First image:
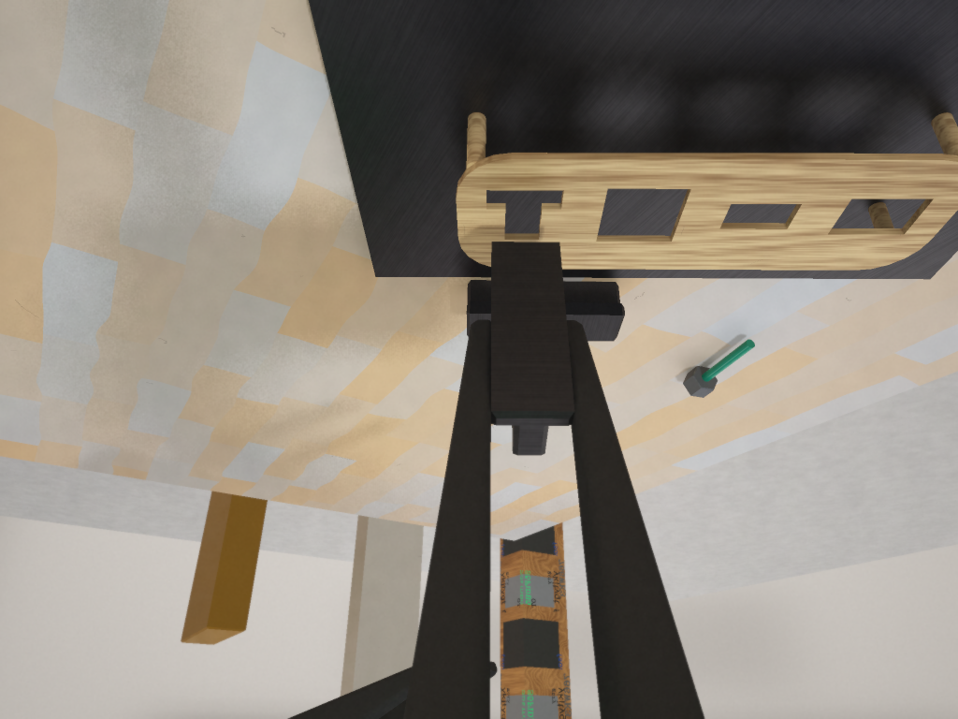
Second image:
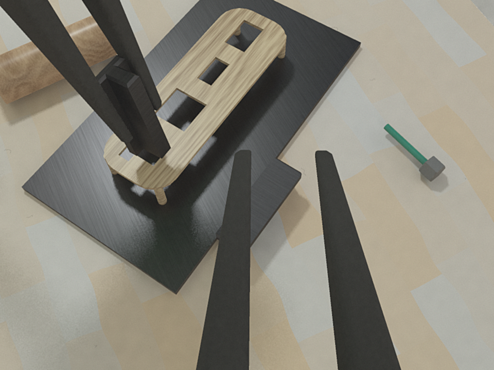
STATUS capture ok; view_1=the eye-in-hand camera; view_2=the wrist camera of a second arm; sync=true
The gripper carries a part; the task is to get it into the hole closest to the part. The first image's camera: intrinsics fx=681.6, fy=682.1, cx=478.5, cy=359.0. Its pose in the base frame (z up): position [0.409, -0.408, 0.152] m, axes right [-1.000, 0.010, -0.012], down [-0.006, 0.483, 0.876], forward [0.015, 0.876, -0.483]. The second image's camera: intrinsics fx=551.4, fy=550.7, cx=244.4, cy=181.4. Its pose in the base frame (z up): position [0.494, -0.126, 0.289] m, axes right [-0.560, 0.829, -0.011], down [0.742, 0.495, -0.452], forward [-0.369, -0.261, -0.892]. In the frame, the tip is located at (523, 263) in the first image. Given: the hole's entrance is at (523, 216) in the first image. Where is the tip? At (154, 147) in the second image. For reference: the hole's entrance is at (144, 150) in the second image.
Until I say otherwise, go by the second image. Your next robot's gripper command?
Swing the part's rear end 5 deg right and 8 deg towards the camera, pivoting on its tip. Move the part 5.3 mm left and 6.6 mm away from the camera. Then slide it straight in.
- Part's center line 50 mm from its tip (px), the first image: (529, 410)
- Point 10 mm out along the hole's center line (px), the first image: (523, 244)
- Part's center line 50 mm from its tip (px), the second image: (123, 84)
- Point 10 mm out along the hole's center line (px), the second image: (141, 140)
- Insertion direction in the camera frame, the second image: [0.01, 0.45, 0.89]
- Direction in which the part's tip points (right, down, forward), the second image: [0.15, 0.53, 0.84]
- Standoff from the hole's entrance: 10.0 mm
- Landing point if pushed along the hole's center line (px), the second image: (156, 157)
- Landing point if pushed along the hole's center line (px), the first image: (523, 235)
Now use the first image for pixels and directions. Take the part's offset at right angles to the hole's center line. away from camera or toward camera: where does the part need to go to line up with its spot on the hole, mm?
toward camera, 8.5 mm
